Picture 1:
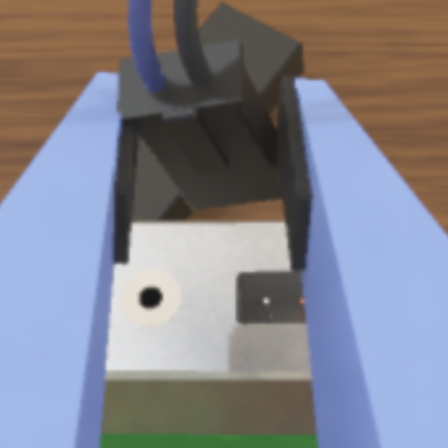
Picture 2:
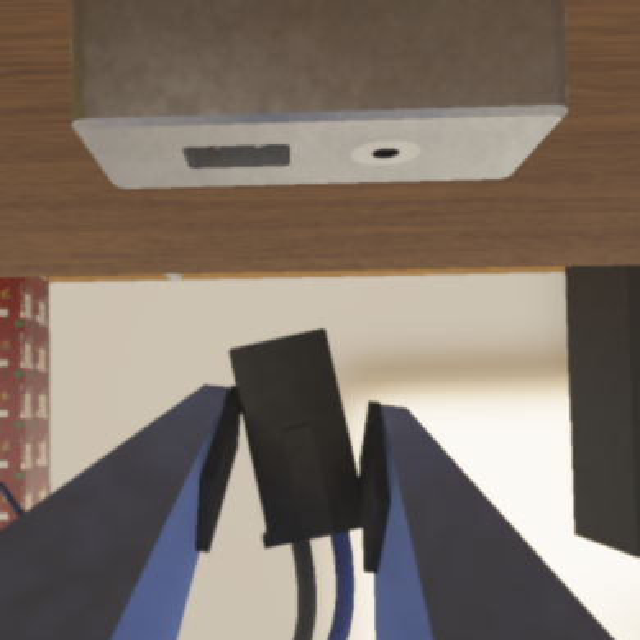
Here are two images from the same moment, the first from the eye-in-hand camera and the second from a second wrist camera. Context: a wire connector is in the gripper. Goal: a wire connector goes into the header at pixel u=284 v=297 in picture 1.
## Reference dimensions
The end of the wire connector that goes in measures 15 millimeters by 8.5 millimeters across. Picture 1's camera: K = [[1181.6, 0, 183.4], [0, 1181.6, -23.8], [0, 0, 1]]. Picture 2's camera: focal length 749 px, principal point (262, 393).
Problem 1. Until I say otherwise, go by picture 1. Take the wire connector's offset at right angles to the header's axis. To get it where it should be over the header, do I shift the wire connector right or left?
right
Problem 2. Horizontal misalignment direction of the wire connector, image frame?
left
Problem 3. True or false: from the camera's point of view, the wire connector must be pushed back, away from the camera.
False
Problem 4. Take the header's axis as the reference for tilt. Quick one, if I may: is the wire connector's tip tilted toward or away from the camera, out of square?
Away
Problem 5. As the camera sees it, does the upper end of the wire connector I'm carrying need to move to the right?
Yes
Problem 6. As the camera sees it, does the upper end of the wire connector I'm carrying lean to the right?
No
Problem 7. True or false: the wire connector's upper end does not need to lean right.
false
